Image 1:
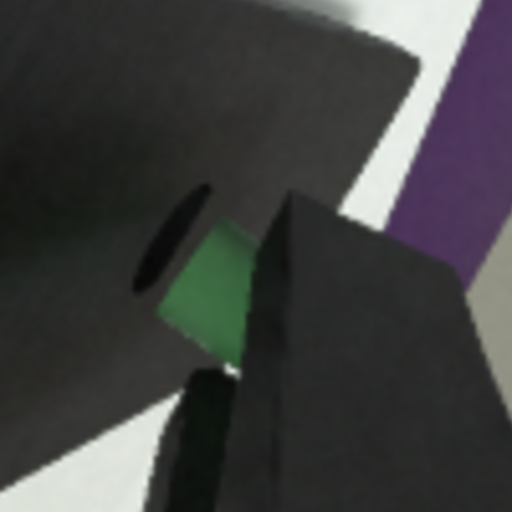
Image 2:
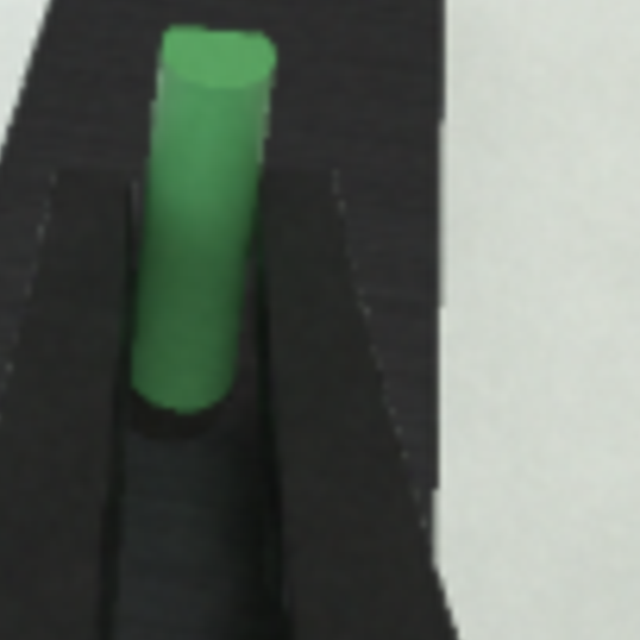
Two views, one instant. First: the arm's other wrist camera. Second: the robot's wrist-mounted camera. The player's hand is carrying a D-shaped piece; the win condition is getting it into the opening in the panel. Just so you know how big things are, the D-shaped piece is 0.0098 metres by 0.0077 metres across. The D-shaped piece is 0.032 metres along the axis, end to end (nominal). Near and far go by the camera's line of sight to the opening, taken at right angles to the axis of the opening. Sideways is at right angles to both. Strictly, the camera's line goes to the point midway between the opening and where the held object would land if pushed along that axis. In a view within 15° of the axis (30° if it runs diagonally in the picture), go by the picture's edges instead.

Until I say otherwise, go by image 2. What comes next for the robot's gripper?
Tilt the D-shaped piece's tail end 5° left and 9° closer to the camera, pivoting on its tip. Roll it 9° clockwise, as seen from its tail end. Move the D-shaped piece 1.0 mm left. Then slide it straight in.
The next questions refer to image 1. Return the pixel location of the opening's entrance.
[172, 238]
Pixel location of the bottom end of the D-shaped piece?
[190, 264]
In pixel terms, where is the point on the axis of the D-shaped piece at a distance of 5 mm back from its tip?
[238, 299]
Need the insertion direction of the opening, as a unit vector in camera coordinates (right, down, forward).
[-0.83, -0.50, 0.25]
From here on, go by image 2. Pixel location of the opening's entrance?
[169, 382]
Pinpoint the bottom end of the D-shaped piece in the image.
[180, 364]
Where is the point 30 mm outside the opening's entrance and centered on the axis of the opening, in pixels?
[175, 127]
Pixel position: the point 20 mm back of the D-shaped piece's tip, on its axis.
[204, 170]
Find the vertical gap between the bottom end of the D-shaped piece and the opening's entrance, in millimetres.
2.5
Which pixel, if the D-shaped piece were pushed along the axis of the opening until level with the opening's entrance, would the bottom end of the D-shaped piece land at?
[180, 384]
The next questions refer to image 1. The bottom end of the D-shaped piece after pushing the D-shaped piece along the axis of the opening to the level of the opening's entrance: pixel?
[166, 248]
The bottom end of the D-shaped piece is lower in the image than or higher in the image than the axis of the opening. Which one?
Lower
